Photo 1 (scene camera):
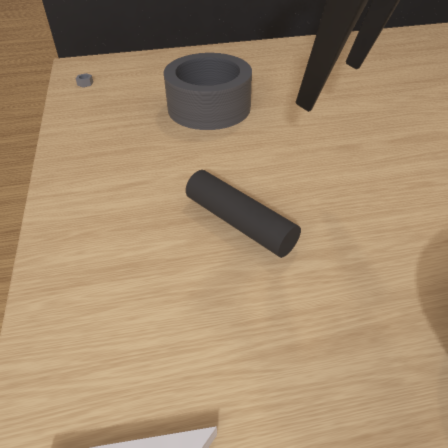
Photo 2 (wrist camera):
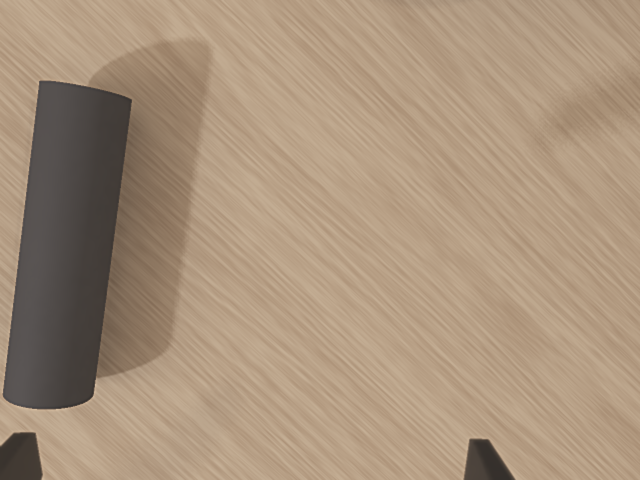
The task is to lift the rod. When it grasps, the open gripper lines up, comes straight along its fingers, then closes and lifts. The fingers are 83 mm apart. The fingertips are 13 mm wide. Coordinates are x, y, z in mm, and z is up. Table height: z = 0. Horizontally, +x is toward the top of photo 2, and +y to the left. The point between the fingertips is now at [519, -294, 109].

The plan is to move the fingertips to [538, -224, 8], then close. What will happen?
It's held firmly, and lifts cleanly.

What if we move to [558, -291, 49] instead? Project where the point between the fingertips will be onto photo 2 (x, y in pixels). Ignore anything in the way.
[261, 234]

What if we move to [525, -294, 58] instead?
[271, 354]

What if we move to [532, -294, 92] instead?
[261, 367]

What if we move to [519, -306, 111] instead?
[312, 459]

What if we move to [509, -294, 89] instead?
[263, 457]
